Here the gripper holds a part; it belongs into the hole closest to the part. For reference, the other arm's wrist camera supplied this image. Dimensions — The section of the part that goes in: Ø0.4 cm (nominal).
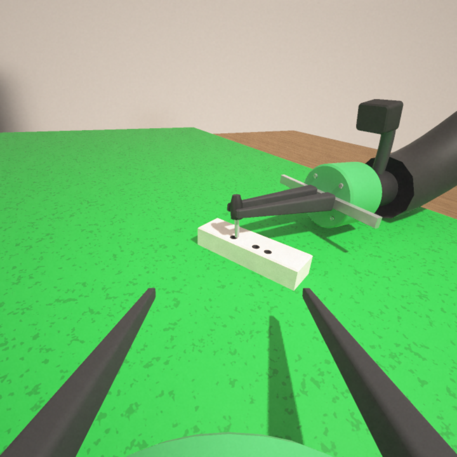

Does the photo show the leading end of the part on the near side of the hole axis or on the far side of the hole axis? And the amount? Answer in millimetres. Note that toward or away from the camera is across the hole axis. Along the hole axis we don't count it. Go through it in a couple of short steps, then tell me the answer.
Tip at [237, 237], hole at [233, 237]
Gap along the axis ≈ 1.4 mm
Pushed straight in, it lands at [236, 238]
Its miss has a component of 0.9 px to the near side
Scale that way ≈ 0.55 px/mm
Offset = 0.9 / 0.55 = 1.6 mm
=> Near side, 1.6 mm

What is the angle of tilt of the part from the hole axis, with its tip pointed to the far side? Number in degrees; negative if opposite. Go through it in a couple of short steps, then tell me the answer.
If it were straight, the part would be seen about 60° from end-on
It's seen about 68° from end-on
Its rear end leans 68 - 60 = 8° to the far side, so its tip points to the near side
=> -8

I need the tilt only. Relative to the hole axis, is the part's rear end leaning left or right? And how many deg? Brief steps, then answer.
Tip at [237, 237]
30 mm back along its center line: [236, 204]
If it were straight, that would be at [239, 206]
The difference has a component of 3.0 px left
At about 1.17 px/mm, that's 3.0 / 1.17 = 2.6 mm
Its rear end leans asin(2.6 / 30) = 5° that way, so its tip points right
=> Left, 5°

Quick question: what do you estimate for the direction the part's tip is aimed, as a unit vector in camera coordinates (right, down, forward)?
[0.03, 0.94, 0.34]

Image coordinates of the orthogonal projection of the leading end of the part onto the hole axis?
[233, 236]

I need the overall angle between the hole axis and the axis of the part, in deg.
9°
